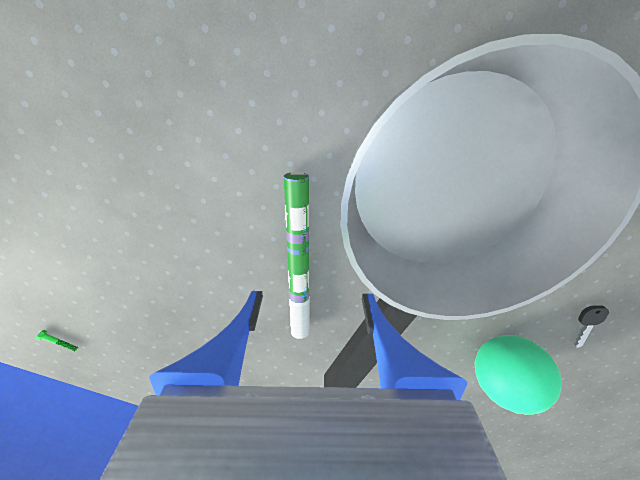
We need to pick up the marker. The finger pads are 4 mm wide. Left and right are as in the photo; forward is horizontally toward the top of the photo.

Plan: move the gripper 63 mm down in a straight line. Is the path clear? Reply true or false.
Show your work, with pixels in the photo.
Path of the gripper's tip: (312, 294) to (314, 232)
Height above the table: 80 mm to 17 mm
After 31 mm, a finger hits the pan at (356, 262).
Answer: false
